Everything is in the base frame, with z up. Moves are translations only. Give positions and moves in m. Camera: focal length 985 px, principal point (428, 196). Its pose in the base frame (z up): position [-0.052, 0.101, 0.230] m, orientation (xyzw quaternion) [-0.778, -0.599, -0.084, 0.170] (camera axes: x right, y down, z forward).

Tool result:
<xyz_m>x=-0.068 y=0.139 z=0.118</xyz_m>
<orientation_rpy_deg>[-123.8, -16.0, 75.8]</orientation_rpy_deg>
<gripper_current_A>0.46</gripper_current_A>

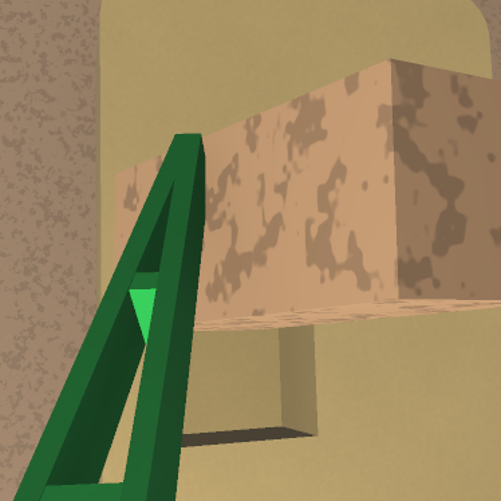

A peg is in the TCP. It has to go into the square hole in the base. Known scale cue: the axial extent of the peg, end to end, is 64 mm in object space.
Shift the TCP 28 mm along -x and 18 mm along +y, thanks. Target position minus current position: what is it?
x=-0.028 y=0.018 z=0.000
